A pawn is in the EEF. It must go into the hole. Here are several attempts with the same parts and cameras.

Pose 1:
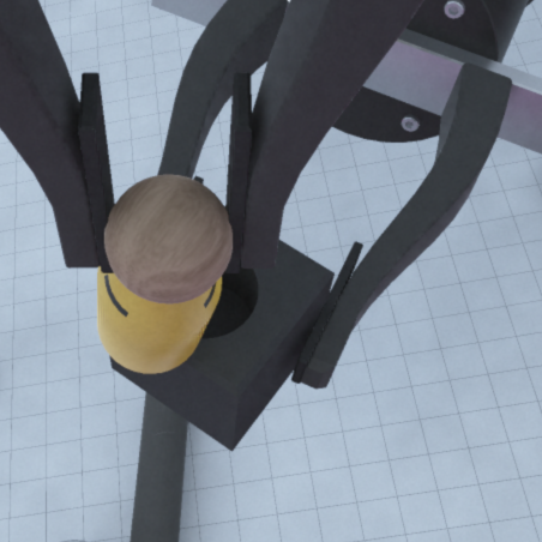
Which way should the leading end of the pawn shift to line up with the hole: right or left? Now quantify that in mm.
Right, 10.7 mm
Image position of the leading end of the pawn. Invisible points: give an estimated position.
[149, 322]
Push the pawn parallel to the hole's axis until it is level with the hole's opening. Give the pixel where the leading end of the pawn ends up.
[150, 328]

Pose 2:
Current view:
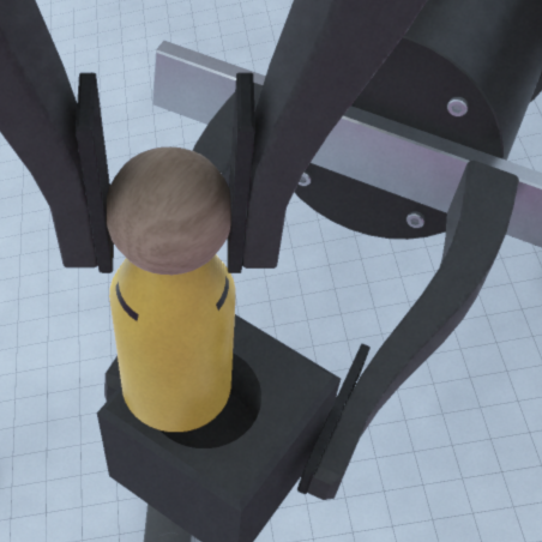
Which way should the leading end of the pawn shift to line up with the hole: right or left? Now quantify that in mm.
Right, 5.2 mm
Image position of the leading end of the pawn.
[176, 383]
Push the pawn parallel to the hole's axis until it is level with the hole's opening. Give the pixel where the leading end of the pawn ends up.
[176, 395]

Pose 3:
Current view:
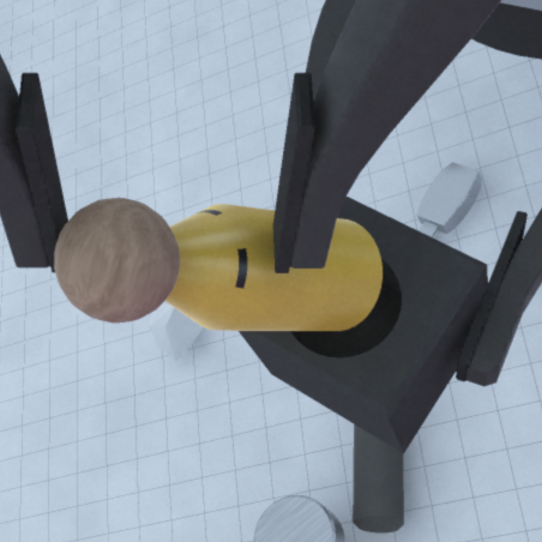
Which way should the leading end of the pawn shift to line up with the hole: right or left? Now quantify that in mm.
Left, 1.2 mm
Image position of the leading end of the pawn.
[337, 275]
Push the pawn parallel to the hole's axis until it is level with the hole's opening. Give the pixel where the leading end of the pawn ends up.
[343, 289]
